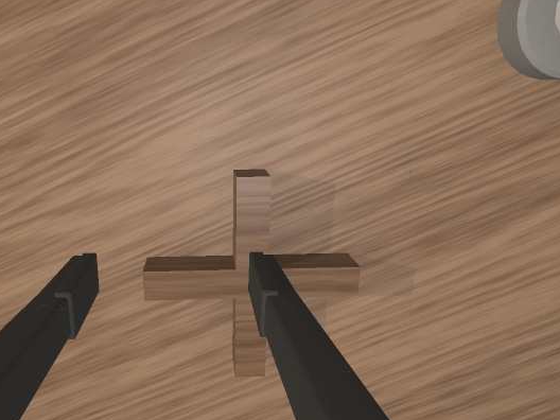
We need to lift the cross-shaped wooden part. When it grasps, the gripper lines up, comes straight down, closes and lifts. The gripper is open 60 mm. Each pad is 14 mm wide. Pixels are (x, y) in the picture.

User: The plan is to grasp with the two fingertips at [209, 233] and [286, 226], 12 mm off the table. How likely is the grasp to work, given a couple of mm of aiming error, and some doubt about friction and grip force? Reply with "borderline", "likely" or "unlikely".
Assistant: likely
